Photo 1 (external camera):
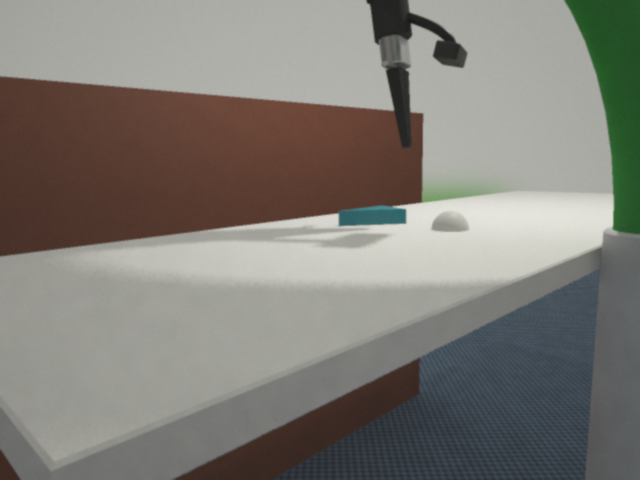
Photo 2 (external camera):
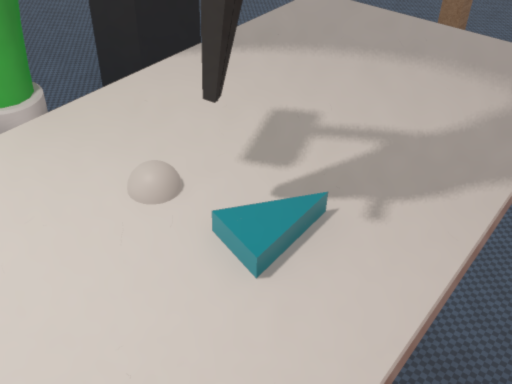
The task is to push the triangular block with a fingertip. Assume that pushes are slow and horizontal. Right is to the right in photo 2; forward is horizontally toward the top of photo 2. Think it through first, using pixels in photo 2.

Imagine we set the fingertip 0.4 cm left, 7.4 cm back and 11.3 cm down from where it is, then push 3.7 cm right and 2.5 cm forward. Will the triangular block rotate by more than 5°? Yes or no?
Center of mass: (266, 228)
Path: (204, 259) to (248, 239)
The line of the push goes through the center of mass.
That leaves almost no lever to turn it.
Answer: No
